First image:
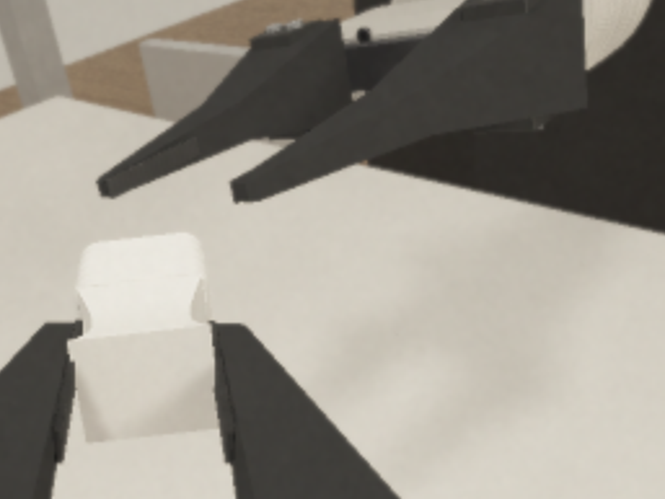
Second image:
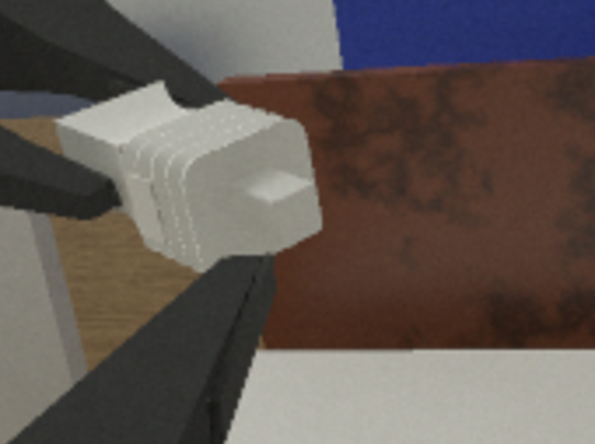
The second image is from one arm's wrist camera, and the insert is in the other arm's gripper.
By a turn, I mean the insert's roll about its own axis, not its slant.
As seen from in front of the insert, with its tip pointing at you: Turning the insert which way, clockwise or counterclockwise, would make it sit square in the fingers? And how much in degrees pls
counterclockwise, 8°

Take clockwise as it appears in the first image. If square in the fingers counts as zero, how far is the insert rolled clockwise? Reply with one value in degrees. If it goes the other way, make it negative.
-8

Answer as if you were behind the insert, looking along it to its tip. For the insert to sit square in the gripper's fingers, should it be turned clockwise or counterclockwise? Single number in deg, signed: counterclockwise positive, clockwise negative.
-8
